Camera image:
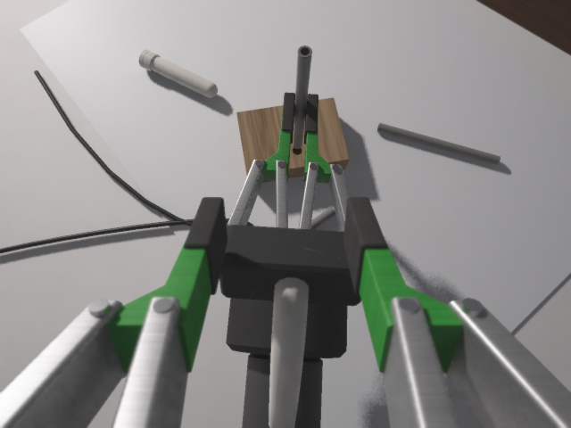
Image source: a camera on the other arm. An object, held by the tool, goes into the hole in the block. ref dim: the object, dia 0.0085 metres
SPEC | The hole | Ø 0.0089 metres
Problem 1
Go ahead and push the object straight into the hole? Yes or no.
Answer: Yes. It's lined up and straight, so slide it straight in.
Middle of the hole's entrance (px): (297, 150)
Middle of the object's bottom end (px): (297, 144)
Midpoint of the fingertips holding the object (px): (300, 101)
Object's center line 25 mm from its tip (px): (298, 130)
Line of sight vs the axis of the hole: 26.5°
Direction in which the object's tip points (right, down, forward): [-0.01, 0.29, 0.96]
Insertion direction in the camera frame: [-0.01, 0.29, 0.96]
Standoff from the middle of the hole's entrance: 11.2 mm
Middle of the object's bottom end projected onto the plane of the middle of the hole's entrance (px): (297, 150)
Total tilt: 0.1°
